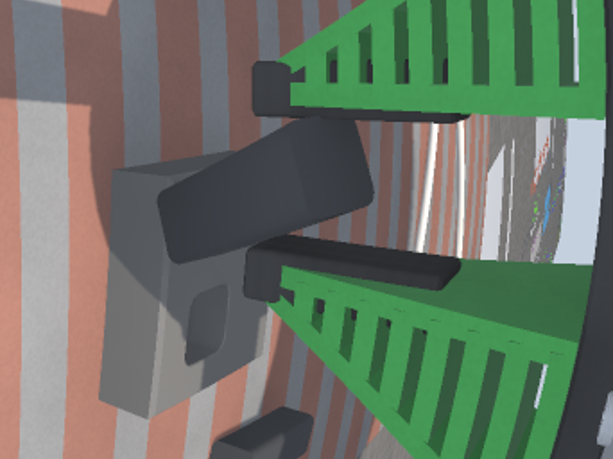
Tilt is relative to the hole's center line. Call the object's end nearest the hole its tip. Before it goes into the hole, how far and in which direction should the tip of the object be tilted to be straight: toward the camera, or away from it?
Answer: 30° toward the camera
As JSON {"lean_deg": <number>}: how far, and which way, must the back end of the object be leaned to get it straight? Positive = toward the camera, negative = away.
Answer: {"lean_deg": -30}
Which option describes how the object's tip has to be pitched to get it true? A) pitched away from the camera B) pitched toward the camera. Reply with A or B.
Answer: B
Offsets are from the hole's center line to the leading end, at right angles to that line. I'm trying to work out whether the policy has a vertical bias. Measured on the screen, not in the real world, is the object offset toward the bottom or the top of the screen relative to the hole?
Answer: Top
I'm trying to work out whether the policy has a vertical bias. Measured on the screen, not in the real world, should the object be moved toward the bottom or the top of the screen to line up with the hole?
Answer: Bottom
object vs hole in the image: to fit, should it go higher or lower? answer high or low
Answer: low
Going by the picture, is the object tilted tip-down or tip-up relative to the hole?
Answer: tip-down
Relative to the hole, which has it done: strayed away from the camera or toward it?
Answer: toward
